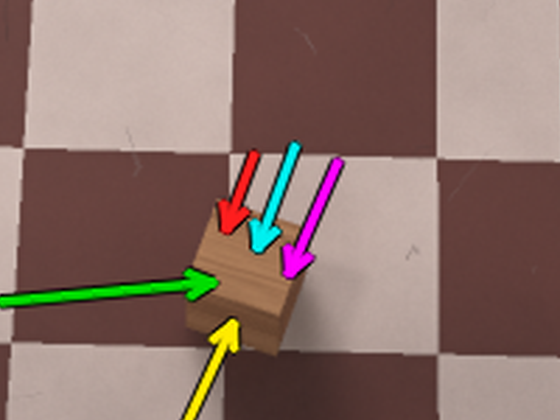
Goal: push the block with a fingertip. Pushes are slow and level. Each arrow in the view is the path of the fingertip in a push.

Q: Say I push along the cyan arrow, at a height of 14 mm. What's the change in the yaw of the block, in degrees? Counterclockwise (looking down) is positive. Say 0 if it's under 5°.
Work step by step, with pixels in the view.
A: The push goes from (295, 146) to (257, 248).
In the view, it goes mostly down.
The center of mass is at (247, 278).
The push's line passes through the center of mass.
Pushing down, through the center of mass, slides it with almost no turn.
Answer: 0
